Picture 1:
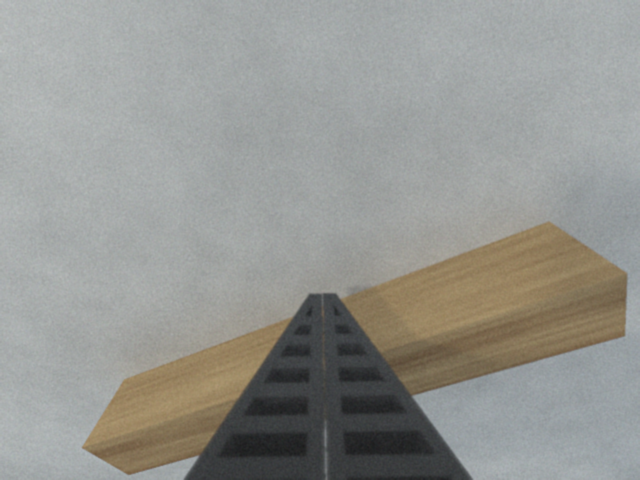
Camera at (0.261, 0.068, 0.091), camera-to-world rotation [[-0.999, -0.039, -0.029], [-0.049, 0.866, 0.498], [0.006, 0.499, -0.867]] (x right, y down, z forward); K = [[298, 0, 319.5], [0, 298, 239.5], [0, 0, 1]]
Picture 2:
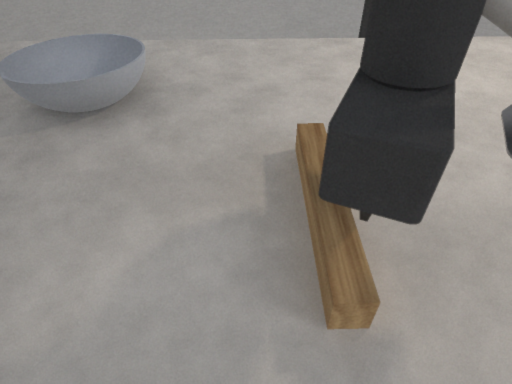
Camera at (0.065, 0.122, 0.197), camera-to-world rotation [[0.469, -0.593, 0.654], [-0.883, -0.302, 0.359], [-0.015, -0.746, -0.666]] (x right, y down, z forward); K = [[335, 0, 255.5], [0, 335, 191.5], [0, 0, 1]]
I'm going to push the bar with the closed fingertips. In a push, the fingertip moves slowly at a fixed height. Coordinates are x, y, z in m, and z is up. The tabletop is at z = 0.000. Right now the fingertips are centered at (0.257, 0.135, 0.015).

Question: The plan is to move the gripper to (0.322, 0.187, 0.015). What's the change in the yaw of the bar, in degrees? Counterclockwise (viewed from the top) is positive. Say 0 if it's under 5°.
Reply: 0

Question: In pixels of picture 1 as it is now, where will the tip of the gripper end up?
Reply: (158, 390)
